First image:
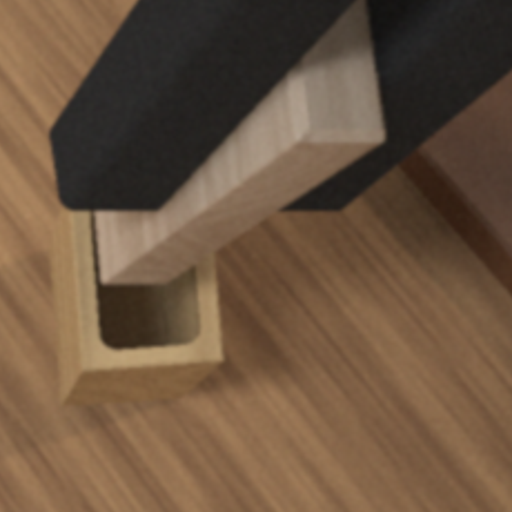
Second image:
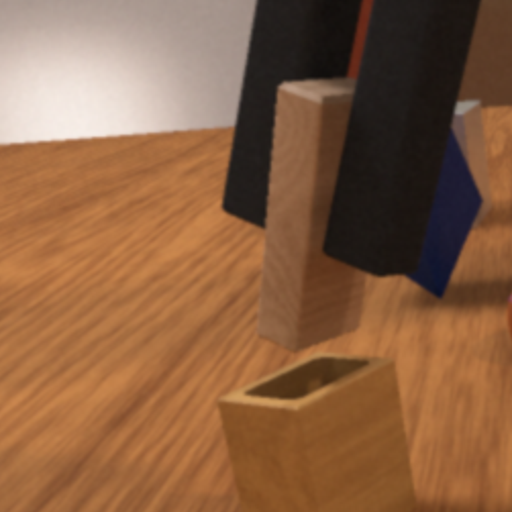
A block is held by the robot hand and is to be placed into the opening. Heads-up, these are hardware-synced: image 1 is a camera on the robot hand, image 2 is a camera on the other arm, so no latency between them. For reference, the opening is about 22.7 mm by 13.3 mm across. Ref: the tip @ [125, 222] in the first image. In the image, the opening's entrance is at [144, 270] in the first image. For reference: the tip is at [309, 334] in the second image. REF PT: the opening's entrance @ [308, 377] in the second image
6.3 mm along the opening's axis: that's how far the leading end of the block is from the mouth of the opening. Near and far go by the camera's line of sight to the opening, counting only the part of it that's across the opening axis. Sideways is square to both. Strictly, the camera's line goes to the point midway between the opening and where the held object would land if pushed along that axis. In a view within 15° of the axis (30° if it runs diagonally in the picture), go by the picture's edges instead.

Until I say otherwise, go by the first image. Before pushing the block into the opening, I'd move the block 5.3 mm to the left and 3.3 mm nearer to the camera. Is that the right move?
Not yet. That move goes the wrong way. Swing the block's tail end 14° to the left and 12° nearer to the camera, pivoting on its tip. Shift the block 5.3 mm to the right and 3.3 mm nearer to the camera. Then push it straight in.
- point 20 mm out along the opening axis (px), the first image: [170, 228]
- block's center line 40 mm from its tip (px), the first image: [301, 80]
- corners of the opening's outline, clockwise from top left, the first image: [88, 201], [188, 189], [202, 343], [100, 351]
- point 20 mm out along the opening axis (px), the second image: [288, 270]
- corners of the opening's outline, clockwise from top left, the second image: [237, 394], [319, 356], [374, 361], [296, 401]
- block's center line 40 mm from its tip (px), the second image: [333, 120]
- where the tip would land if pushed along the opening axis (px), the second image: [315, 366]
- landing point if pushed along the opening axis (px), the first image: [118, 236]
